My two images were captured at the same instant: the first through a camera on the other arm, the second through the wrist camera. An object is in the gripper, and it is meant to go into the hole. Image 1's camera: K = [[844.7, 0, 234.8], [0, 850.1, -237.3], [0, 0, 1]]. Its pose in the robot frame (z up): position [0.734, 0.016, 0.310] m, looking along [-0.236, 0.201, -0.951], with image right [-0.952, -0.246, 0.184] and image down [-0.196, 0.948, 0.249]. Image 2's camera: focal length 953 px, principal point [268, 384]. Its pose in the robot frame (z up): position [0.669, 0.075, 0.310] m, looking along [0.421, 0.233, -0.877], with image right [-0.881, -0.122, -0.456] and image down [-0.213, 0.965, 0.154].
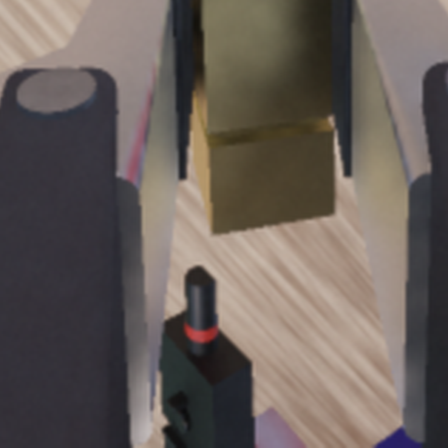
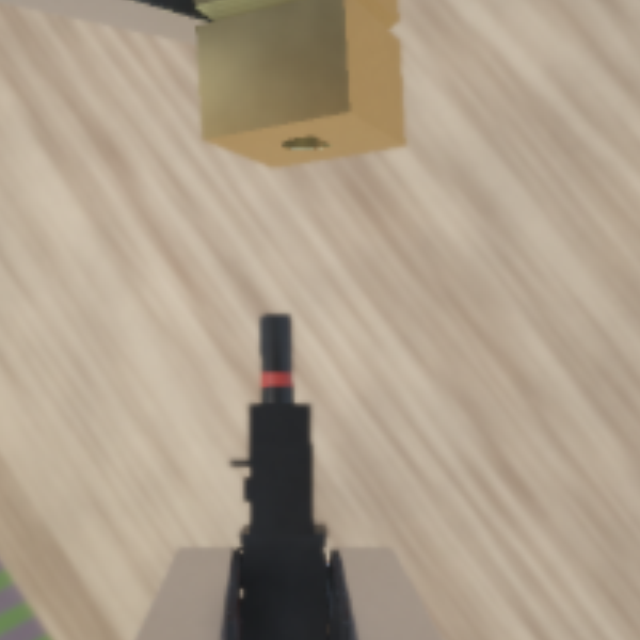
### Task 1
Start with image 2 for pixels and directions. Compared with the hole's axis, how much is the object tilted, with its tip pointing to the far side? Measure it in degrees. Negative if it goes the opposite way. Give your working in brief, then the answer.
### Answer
If it were straight, the object would be seen about 86° from end-on
It's seen about 84° from end-on
Its tail end leans 86 - 84 = 2° to the near side, so its tip points to the far side
Answer: 2
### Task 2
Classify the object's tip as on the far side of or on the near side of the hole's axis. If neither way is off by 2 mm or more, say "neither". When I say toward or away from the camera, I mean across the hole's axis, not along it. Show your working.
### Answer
Image 2: tip at [280, 315], hole at [307, 143]
Image 1: tip at [200, 275], hole at [260, 186]
Let g be the gap along the axis, d the offset away from image 2's camera, and s the offset to the right in image 2
s ≈ -3.1 mm
In image 2 it looks 14.6 mm out along the axis: 0.97 g + 0.24 d = 14.6
In image 1 it looks 8.6 mm out along the axis: 0.83 g - 0.45 d - 0.34 s = 8.6
Solving: g = 13.2 mm, d = 7.5 mm
Answer: Far side
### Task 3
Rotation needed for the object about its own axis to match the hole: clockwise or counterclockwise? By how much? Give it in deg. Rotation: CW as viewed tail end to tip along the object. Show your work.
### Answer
Across its tip, its midline runs from [263, 315] to [296, 315]
Matched to the hole, that would run from [265, 316] to [294, 314]
So it's rolled about 24° clockwise
Answer: Counterclockwise, 24°
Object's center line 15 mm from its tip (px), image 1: [205, 402]
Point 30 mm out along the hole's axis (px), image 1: [269, 444]
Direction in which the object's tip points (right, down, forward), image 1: [-0.03, -1.00, -0.08]
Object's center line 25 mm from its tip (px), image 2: [285, 600]
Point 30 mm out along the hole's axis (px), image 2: [326, 515]
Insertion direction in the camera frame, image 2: [-0.05, -1.00, 0.00]
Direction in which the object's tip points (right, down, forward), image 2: [-0.02, -1.00, 0.04]
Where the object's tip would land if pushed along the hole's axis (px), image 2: [272, 166]
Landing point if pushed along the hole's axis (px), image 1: [195, 164]
